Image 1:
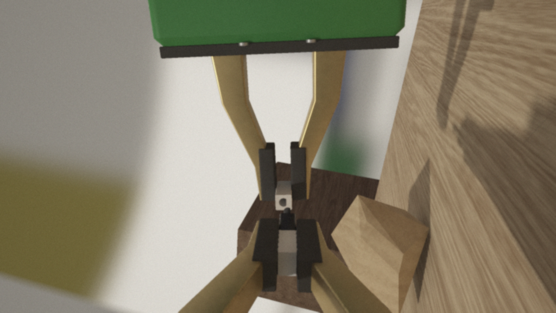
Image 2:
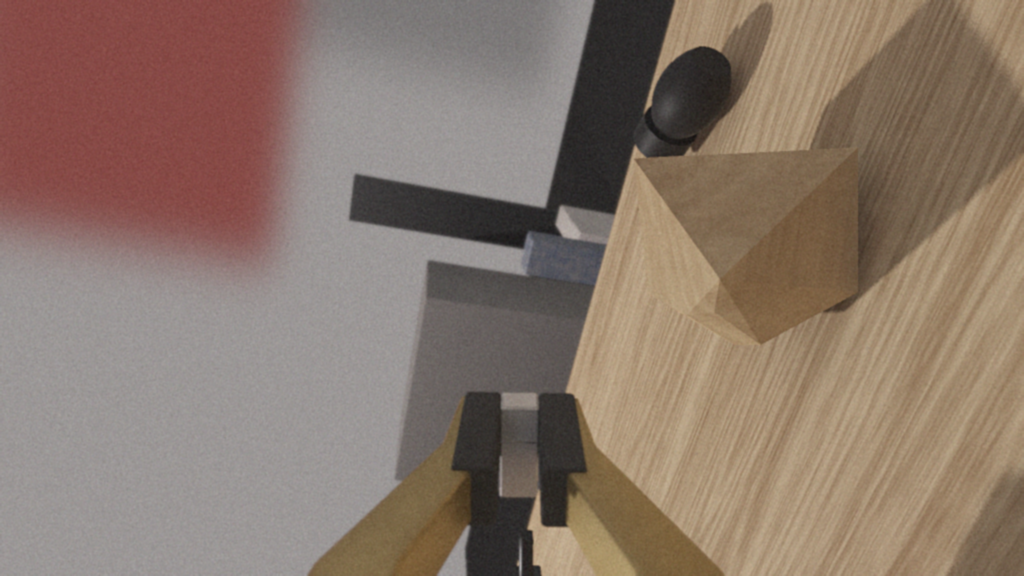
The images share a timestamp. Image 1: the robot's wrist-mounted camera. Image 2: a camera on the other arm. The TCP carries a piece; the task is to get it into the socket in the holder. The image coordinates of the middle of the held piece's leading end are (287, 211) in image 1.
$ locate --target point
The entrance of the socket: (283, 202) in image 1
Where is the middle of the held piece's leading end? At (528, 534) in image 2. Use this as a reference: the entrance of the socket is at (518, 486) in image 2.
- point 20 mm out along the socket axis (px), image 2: (517, 555)
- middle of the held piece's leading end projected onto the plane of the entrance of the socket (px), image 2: (529, 488)

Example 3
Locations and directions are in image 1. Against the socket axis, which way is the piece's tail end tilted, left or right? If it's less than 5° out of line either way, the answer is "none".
none

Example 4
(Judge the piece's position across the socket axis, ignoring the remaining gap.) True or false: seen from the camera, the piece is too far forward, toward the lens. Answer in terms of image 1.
True

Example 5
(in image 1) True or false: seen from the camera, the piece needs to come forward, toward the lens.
False

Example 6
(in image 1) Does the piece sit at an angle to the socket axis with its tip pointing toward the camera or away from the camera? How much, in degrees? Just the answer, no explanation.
0.7° toward
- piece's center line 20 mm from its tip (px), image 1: (287, 229)
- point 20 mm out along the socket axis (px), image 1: (282, 218)
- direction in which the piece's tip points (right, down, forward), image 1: [0.03, -0.28, 0.96]
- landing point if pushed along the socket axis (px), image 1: (288, 201)
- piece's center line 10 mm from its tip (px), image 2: (527, 567)
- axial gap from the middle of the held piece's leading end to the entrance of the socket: 13.3 mm

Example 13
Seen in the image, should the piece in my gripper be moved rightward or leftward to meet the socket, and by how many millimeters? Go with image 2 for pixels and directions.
Leftward, 2.6 mm

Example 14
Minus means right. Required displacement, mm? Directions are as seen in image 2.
2.6 mm
